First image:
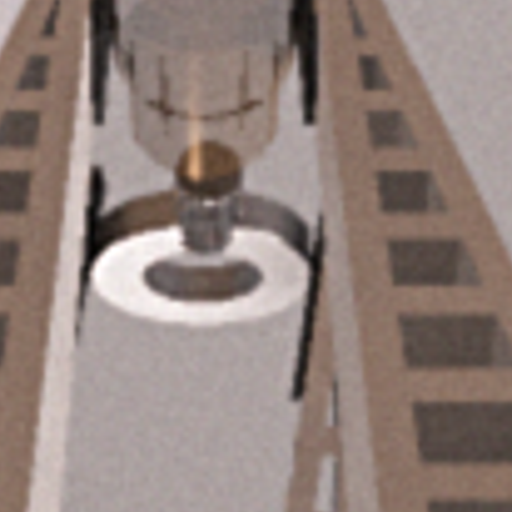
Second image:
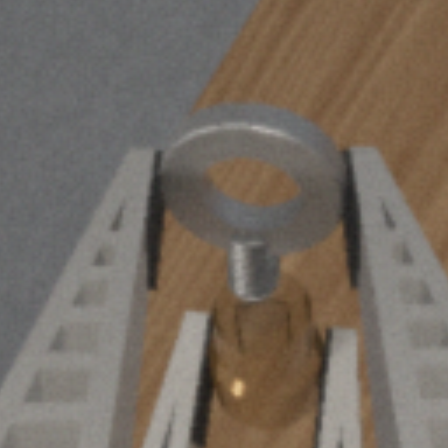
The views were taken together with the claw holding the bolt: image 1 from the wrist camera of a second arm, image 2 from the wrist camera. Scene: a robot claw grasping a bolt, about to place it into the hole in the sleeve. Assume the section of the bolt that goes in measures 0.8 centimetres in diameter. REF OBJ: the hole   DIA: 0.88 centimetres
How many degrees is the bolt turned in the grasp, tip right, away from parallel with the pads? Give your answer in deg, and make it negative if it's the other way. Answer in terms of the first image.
0

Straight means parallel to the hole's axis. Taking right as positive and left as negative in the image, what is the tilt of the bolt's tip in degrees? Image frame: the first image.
2°

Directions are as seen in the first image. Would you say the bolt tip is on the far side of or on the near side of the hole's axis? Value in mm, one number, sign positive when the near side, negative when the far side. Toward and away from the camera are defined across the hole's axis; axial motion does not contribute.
+1

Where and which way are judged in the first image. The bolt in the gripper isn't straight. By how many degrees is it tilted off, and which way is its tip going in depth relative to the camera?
7°, tip toward the camera

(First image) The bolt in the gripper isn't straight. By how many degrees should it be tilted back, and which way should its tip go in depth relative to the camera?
7°, tip away from the camera

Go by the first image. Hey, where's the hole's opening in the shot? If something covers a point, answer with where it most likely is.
[203, 115]

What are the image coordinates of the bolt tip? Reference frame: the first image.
[209, 170]

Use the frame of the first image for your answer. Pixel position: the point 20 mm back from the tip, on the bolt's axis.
[202, 252]

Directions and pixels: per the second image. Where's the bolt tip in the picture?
[253, 281]

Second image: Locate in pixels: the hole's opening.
[261, 310]

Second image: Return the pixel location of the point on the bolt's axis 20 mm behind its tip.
[253, 190]

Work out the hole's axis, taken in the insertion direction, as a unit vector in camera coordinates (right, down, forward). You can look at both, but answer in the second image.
[0.05, 0.66, 0.75]

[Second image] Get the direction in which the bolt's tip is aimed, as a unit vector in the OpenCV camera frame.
[-0.01, 0.75, 0.67]

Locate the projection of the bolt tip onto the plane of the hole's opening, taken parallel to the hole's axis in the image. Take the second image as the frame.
[257, 313]

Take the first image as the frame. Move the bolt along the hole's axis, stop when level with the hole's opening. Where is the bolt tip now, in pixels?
[209, 119]
